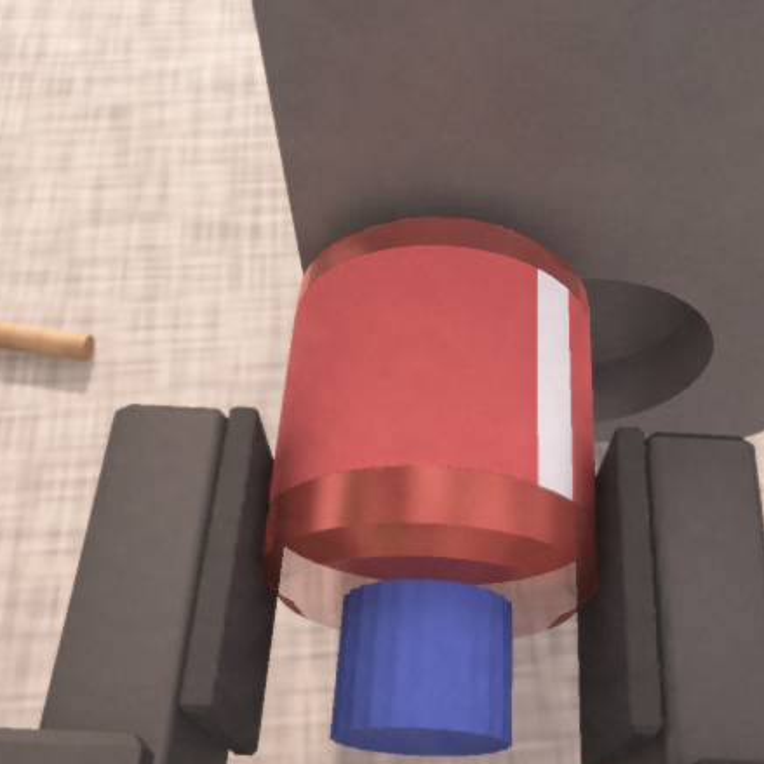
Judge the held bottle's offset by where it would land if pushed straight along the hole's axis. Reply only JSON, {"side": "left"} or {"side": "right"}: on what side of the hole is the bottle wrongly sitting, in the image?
{"side": "left"}
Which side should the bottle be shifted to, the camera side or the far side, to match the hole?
The far side, 18.5 mm.
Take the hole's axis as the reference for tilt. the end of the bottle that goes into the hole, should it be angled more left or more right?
left
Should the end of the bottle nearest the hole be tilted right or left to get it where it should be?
left
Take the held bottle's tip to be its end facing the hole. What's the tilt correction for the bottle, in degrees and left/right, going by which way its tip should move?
2° left
